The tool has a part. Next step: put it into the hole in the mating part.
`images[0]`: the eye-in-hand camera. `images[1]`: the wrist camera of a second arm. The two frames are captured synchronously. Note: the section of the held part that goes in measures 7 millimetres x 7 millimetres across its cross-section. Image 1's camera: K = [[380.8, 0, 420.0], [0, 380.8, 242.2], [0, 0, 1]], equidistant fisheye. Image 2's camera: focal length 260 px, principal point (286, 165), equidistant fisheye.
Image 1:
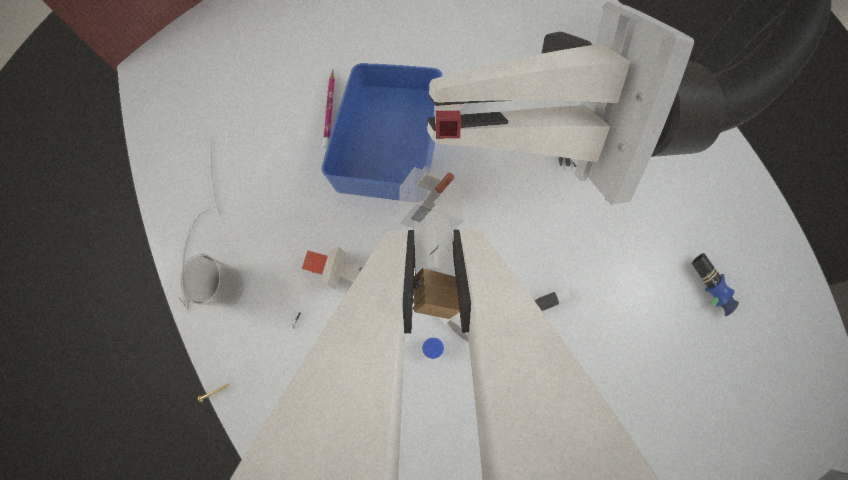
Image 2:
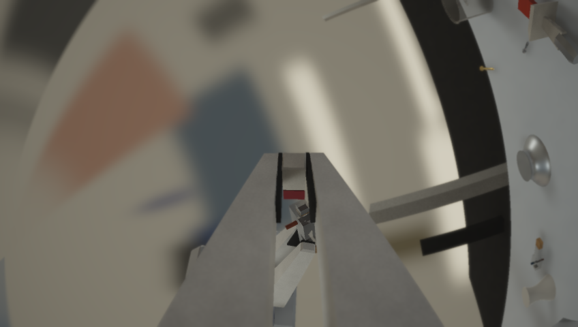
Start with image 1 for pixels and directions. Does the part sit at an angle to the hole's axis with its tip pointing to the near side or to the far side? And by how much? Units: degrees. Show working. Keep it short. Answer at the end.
Tip at (428, 173)
50 mm back along its center line: (436, 282)
If it were straight, that would be at (430, 273)
The difference has a component of 10.6 px to the far side
At about 1.89 px/mm, that's 10.6 / 1.89 = 5.6 mm
Its tail end leans asin(5.6 / 50) = 6° that way, so its tip points to the near side
Answer: 6 degrees to the near side
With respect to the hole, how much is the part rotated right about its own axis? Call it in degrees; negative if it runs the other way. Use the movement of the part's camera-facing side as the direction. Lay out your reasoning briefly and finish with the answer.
Across its tip, its midline runs from (420, 171) to (435, 176)
Matched to the hole, that would run from (419, 174) to (436, 173)
So it's rolled about 31° right
Answer: 31
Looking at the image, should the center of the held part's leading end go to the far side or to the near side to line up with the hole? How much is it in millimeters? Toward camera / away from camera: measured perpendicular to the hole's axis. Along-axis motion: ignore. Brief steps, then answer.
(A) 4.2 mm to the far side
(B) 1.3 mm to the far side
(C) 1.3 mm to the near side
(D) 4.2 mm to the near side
Image 1: tip at (428, 173), hole at (448, 128)
Image 2: tip at (302, 205), hole at (294, 191)
Let g be the gap along the axis, d the offset away from image 1's camera, and s the offset to the right in image 1
s ≈ -9.8 mm
In image 1 it looks 17.2 mm out along the axis: 0.52 g + 0.86 d + 0.05 s = 17.2
In image 2 it looks 5.2 mm across the axis (right is positive): 1.0 d - 0.1 s = 5.2
Solving: g = 27.0 mm, d = 4.2 mm
Answer: D
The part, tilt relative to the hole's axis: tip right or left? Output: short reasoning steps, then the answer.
Tip at (428, 173)
50 mm back along its center line: (436, 282)
If it were straight, that would be at (430, 273)
The difference has a component of 4.8 px right
At about 3.16 px/mm, that's 4.8 / 3.16 = 1.5 mm
Its tail end leans asin(1.5 / 50) = 2° that way, so its tip points left
Answer: left
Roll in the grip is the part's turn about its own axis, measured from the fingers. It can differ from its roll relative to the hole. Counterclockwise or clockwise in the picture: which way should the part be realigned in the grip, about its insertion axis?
counterclockwise
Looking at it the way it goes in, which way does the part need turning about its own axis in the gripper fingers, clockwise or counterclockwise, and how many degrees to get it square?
31° counterclockwise
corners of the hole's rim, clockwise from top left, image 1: (439, 121), (457, 121), (457, 136), (439, 136)
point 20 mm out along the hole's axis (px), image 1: (451, 153)
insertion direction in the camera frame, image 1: [0.00, -0.74, 0.67]
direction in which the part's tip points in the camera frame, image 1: [-0.04, -0.81, 0.58]
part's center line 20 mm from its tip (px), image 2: (305, 222)
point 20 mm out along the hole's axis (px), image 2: (294, 211)
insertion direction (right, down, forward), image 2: [-0.03, -0.69, -0.72]
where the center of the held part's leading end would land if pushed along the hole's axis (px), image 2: (303, 178)
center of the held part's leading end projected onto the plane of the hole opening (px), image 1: (427, 138)
